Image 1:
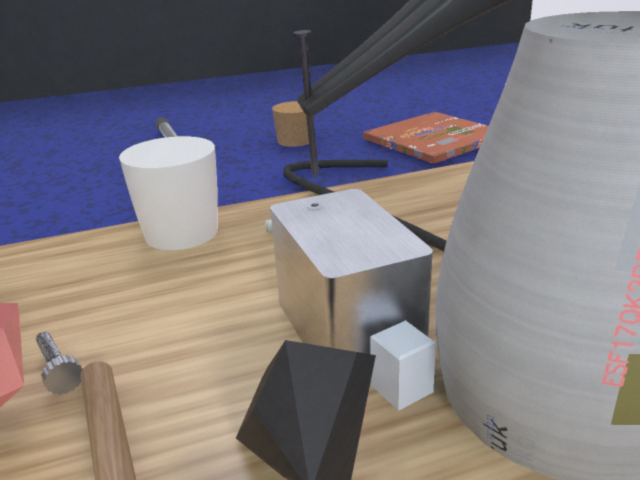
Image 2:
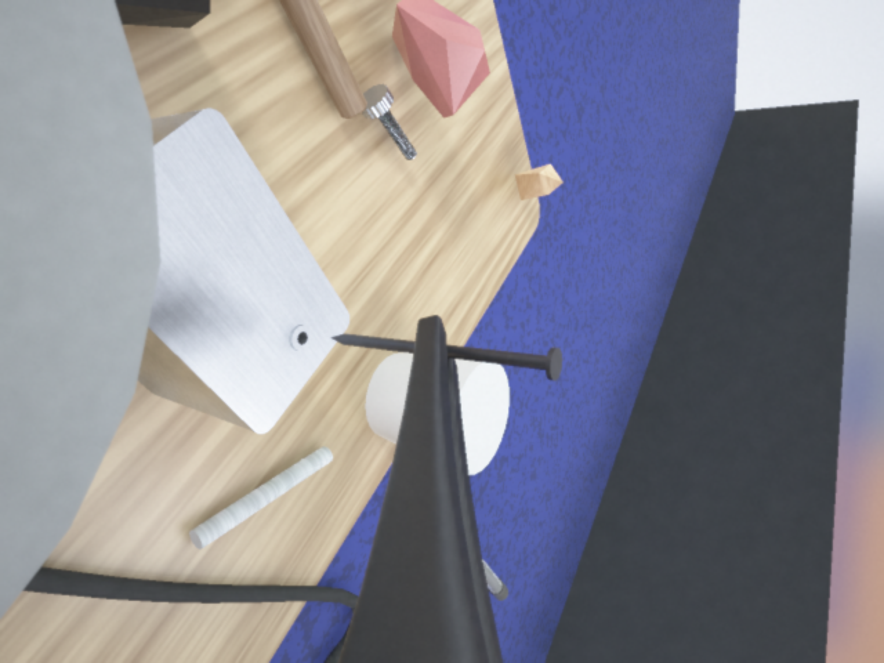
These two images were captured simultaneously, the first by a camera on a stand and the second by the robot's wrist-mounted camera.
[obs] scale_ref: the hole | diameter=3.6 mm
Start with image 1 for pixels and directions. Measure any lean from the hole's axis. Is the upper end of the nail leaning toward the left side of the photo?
Yes

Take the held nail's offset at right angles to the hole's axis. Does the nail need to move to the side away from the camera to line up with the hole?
Yes

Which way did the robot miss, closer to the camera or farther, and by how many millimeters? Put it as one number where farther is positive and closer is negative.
-2.7 mm

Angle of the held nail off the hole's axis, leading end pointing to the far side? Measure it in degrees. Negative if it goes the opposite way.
2

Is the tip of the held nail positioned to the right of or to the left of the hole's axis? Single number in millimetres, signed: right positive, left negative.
1.0

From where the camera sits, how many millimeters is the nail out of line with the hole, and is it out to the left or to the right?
1.0 mm, to the right
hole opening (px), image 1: [314, 205]
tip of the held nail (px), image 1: [315, 179]
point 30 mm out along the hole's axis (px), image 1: [310, 136]
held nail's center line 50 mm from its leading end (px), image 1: [304, 55]
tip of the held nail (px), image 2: [331, 337]
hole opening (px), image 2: [302, 338]
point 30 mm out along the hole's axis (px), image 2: [390, 355]
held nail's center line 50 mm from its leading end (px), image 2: [516, 359]
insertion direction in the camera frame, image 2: [-0.83, -0.12, 0.55]
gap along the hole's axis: 12.8 mm
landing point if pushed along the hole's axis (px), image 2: [296, 331]
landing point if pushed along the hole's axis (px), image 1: [317, 207]

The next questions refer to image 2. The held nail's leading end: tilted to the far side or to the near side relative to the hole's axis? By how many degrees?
0 deg
